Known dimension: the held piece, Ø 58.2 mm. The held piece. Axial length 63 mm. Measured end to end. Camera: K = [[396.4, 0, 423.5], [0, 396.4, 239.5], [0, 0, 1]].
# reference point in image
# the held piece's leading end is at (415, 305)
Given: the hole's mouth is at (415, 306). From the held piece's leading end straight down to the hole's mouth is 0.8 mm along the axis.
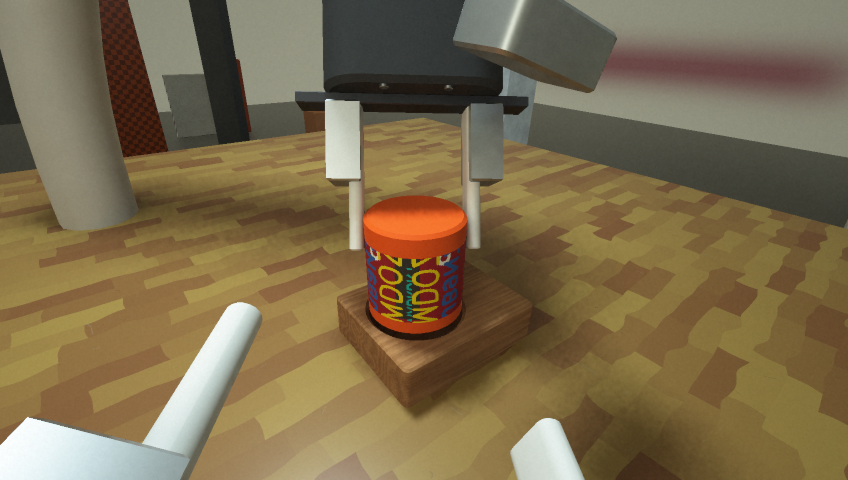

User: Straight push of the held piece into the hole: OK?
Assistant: Yes. It's lined up and straight, so push it straight in.
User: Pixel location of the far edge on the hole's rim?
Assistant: (416, 279)
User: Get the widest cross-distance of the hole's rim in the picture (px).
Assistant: 94 px
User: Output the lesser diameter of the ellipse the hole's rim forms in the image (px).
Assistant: 58 px
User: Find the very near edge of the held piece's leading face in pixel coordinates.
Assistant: (414, 333)
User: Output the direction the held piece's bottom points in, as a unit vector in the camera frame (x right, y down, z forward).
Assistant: [-0.01, 0.89, 0.46]
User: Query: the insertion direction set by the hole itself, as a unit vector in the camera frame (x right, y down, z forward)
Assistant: [-0.03, 0.88, 0.47]
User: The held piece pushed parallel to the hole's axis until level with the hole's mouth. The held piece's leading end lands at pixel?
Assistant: (415, 306)
